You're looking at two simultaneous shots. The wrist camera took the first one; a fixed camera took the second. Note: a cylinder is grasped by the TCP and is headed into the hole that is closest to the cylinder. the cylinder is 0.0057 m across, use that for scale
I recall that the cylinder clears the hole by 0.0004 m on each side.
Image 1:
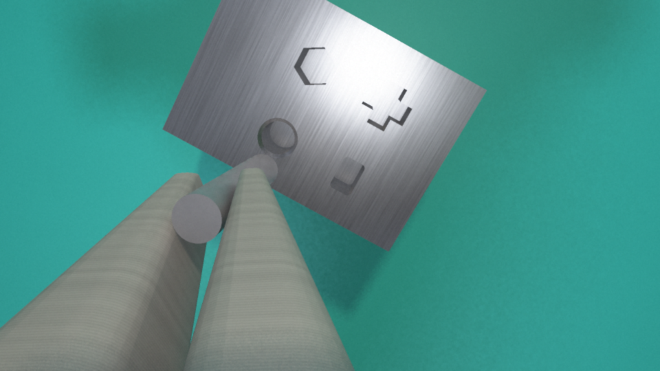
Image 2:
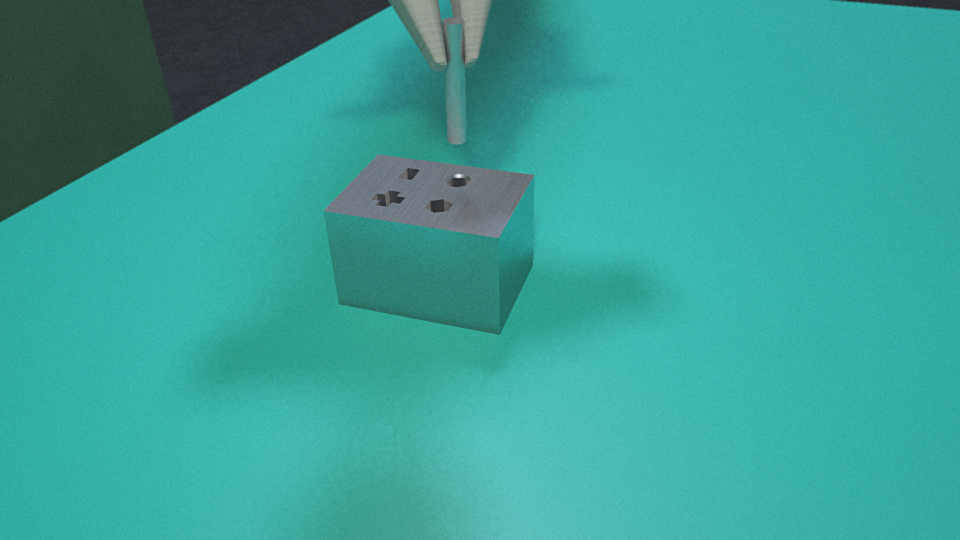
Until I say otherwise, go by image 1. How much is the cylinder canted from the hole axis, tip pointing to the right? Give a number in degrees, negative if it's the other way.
0
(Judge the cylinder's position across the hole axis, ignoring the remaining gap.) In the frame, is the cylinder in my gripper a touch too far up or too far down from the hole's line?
down
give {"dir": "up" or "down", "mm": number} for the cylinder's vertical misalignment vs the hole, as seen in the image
{"dir": "down", "mm": 4.1}
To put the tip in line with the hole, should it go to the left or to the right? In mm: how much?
0.9 mm right
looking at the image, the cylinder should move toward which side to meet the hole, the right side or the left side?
the right side
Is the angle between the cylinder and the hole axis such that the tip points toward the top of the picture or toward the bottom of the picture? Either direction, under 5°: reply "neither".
neither
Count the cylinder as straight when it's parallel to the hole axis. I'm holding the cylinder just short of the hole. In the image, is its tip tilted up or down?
Down
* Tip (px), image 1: [261, 170]
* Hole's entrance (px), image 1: [277, 138]
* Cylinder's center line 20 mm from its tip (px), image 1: [231, 192]
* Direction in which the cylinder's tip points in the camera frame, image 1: [0.08, -0.18, 0.98]
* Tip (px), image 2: [457, 139]
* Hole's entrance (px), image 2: [457, 180]
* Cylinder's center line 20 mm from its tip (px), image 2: [454, 74]
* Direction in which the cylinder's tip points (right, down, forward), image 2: [0.01, 0.80, 0.60]
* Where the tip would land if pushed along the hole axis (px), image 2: [458, 173]
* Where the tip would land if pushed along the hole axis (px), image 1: [273, 159]
